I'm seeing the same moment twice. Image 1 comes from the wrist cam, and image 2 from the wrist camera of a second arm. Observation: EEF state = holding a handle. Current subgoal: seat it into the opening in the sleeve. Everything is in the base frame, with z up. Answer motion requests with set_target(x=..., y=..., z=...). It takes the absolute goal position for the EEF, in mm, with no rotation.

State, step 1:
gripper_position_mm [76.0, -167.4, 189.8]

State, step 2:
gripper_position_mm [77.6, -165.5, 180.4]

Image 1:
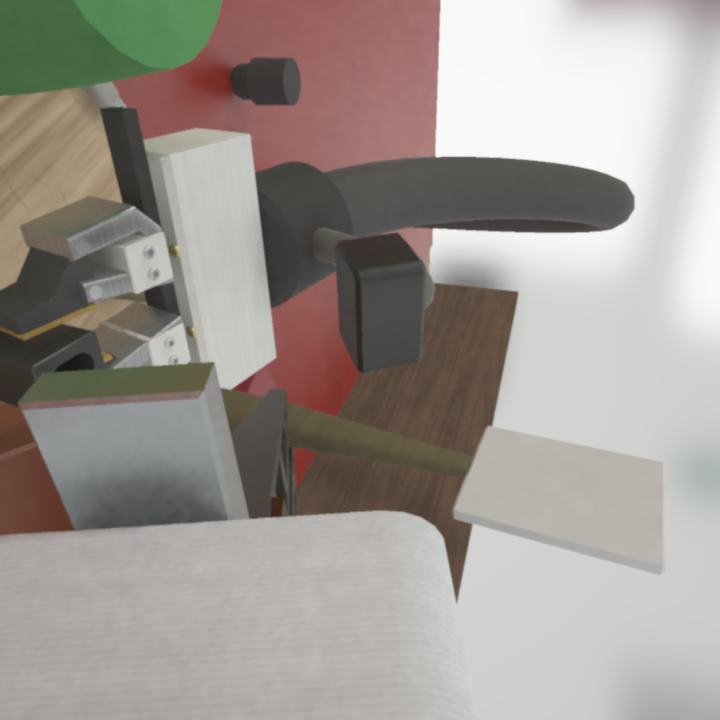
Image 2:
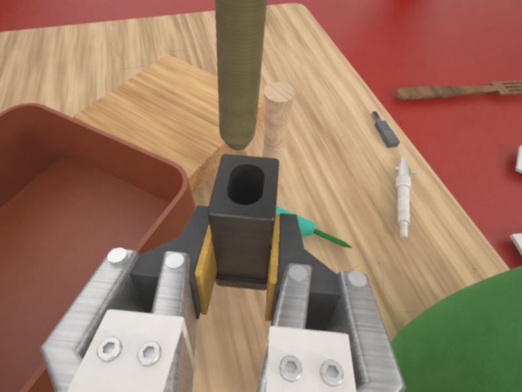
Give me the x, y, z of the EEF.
[77.6, -165.5, 180.4]
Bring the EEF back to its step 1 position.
set_target(x=76.0, y=-167.4, z=189.8)
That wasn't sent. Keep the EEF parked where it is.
set_target(x=77.6, y=-165.5, z=180.4)
